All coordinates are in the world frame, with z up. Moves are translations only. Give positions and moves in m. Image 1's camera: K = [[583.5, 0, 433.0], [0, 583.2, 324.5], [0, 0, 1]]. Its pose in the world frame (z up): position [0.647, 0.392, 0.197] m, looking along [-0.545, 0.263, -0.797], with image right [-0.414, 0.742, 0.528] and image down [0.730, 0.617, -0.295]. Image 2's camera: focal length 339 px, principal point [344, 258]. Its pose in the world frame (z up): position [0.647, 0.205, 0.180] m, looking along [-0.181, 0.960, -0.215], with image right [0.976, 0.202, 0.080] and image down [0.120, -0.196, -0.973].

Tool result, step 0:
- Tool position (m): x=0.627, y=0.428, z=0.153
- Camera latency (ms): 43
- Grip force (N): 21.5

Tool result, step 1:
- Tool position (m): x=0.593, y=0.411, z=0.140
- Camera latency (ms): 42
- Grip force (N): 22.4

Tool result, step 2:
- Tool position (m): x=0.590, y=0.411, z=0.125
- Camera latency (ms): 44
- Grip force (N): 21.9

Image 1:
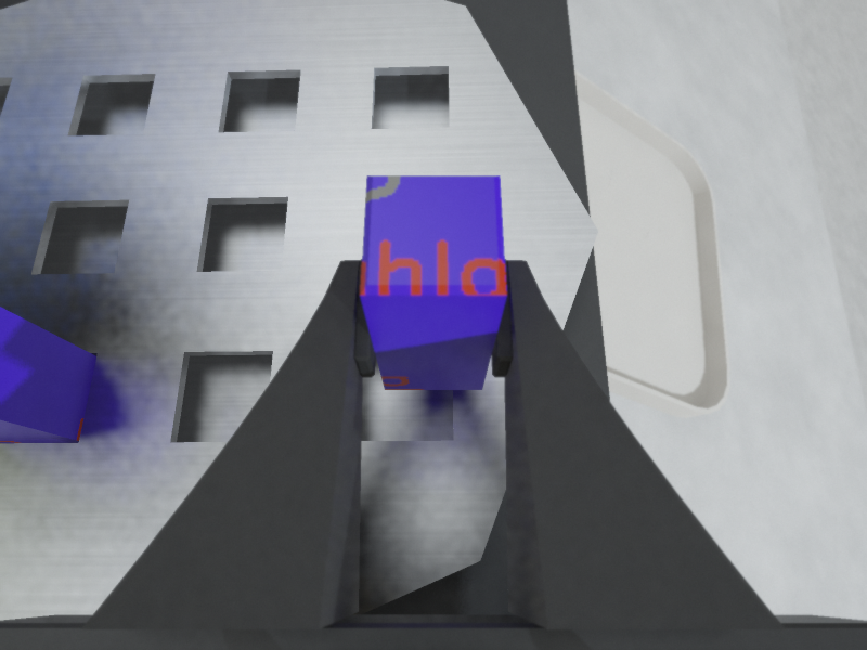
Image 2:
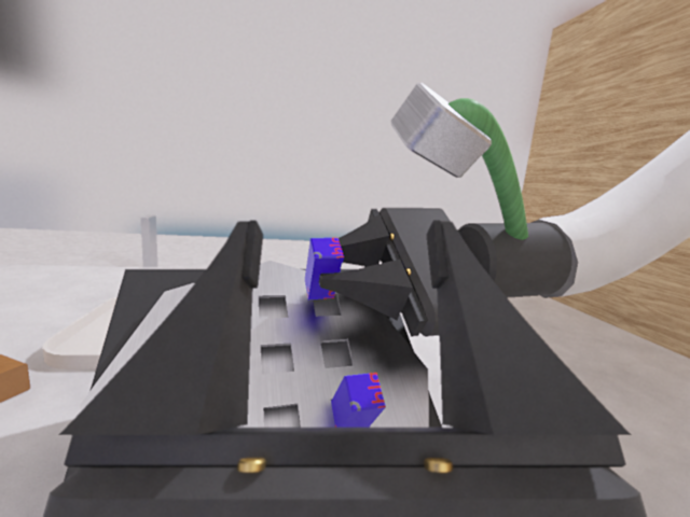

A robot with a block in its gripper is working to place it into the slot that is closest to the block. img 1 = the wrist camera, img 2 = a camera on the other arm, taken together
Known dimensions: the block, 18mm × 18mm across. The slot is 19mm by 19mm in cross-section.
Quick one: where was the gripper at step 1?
x=0.593, y=0.411, z=0.140
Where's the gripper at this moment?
x=0.590, y=0.411, z=0.125
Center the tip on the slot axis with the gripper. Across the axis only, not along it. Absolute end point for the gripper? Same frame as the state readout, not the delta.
x=0.598, y=0.410, z=0.122
